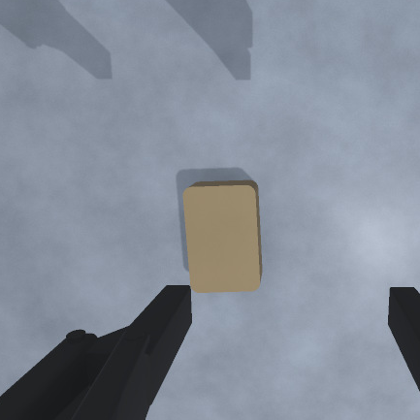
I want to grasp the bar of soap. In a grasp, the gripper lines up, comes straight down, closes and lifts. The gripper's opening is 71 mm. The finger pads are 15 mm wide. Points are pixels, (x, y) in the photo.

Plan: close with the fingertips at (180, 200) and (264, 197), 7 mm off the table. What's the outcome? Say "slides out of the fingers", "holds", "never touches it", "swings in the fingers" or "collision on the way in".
holds
